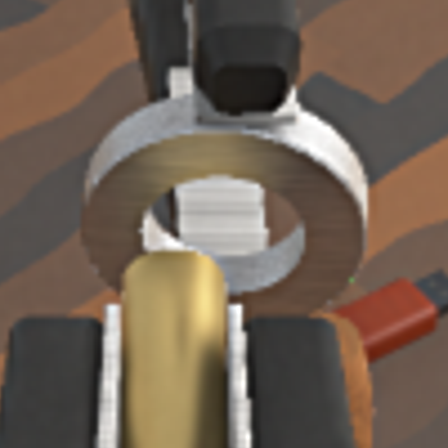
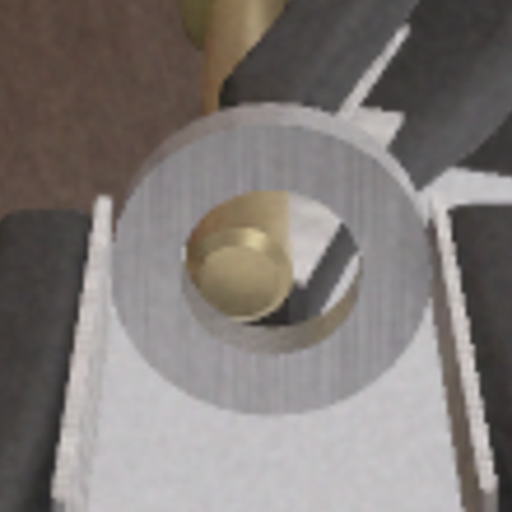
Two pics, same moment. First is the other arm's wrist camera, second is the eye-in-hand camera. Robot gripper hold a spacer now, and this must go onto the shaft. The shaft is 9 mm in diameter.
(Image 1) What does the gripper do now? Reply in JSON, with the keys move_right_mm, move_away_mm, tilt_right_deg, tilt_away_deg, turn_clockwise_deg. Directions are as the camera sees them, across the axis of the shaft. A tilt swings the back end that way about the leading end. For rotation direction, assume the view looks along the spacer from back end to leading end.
{"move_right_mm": -4.4, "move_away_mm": 2.6, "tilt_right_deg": -4, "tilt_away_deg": -1, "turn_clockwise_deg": 0}
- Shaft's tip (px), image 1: x=173, y=274
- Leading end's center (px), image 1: x=223, y=237
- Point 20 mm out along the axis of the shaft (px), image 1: x=173, y=121
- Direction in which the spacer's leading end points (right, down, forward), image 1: [-0.07, 0.68, -0.73]
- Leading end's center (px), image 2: x=271, y=248
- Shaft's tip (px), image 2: x=238, y=281
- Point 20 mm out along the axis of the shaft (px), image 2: x=233, y=422
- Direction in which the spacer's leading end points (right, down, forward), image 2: [-0.01, -0.32, 0.95]
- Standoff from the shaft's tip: 2.0 mm
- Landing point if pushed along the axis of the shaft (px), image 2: x=272, y=236
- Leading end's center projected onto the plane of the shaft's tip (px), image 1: x=223, y=253
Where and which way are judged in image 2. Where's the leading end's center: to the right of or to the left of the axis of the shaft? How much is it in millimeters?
2.7 mm right
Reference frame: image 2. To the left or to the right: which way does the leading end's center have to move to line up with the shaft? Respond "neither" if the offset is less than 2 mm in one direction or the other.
Left
